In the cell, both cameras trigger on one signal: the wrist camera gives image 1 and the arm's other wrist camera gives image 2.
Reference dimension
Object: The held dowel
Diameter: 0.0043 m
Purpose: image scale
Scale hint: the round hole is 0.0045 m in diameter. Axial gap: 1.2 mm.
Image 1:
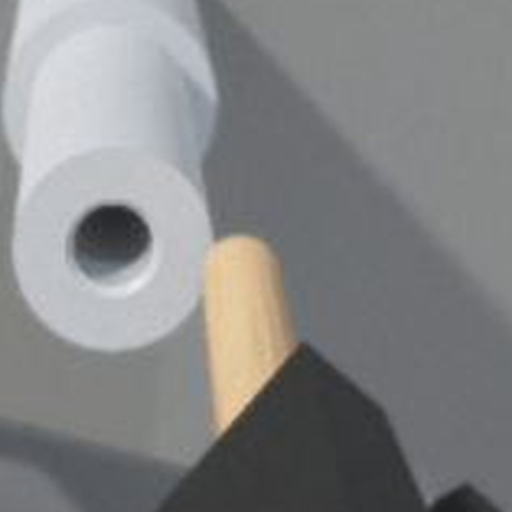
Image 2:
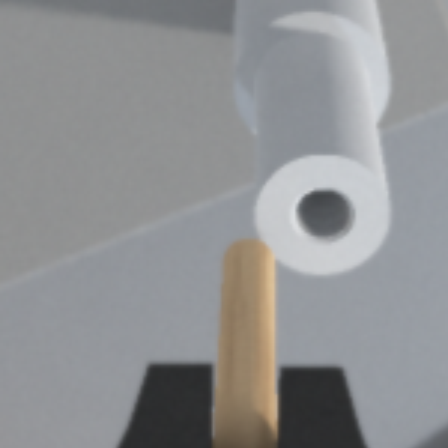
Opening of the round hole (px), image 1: (113, 248)
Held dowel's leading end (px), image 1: (240, 274)
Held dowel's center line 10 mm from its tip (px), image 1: (253, 360)
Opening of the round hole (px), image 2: (322, 215)
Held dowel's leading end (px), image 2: (248, 261)
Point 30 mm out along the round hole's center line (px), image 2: (340, 424)
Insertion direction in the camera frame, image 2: [-0.03, -0.47, 0.88]
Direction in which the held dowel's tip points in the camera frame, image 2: [-0.02, -0.43, 0.90]
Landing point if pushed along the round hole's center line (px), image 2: (248, 254)
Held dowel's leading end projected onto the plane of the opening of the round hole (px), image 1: (239, 266)
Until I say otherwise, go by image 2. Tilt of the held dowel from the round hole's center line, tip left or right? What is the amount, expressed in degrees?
1° right
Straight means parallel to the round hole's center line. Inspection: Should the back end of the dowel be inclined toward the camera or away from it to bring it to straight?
The back end should be inclined 2° away from the camera.
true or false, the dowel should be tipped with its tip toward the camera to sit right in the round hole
true
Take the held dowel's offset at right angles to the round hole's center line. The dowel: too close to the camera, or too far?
Too far
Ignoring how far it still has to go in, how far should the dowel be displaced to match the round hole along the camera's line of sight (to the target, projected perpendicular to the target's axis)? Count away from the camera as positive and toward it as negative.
-3.4 mm
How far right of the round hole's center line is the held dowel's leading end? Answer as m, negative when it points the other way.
-0.0063
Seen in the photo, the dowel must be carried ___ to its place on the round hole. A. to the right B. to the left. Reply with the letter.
A
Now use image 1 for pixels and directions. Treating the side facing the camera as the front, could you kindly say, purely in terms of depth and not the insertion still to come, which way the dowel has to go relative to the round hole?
Toward the front
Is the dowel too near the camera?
No
